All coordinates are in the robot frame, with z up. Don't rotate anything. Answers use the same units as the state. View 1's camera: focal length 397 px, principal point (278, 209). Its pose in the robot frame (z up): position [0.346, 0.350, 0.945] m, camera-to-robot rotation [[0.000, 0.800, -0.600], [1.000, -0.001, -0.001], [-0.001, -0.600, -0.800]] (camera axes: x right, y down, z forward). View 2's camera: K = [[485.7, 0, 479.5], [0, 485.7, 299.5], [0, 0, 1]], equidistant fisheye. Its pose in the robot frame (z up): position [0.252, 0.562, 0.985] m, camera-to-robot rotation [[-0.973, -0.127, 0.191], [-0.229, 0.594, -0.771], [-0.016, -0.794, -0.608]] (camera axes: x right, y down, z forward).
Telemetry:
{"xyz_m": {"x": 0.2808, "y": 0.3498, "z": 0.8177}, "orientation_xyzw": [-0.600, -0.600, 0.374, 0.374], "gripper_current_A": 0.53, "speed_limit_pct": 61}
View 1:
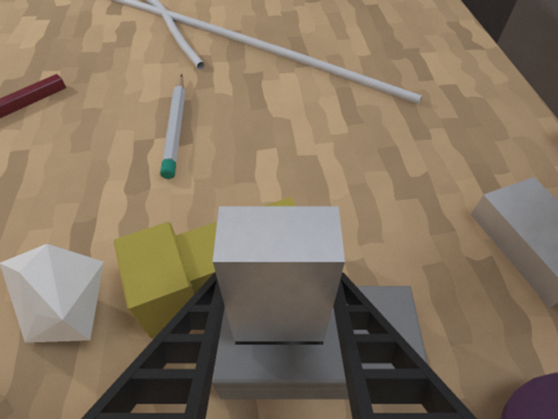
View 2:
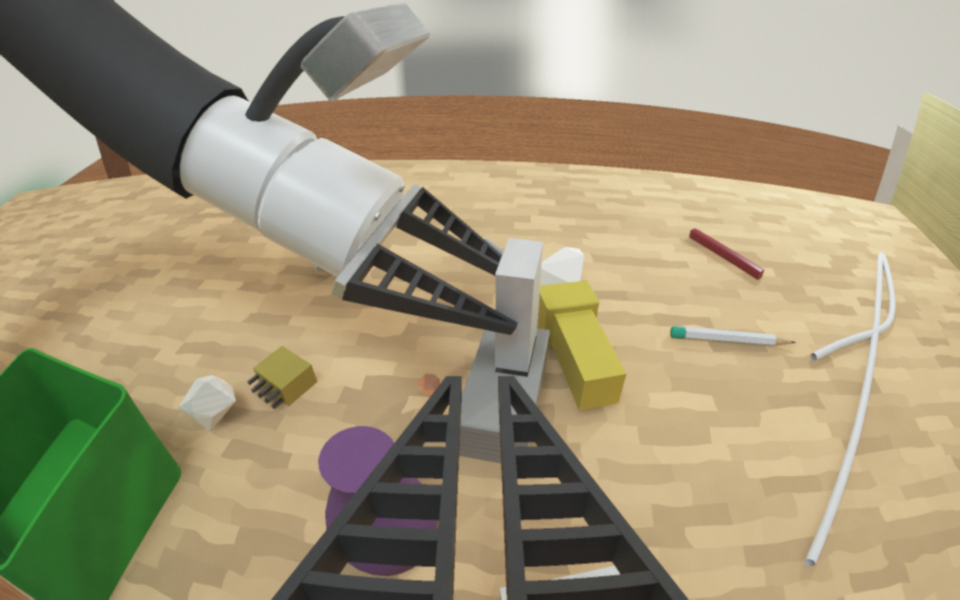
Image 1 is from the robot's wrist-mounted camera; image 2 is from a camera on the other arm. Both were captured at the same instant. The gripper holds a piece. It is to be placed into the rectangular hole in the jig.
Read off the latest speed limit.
61%

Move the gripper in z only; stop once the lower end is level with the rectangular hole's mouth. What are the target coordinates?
{"x": 0.2808, "y": 0.3498, "z": 0.8136}
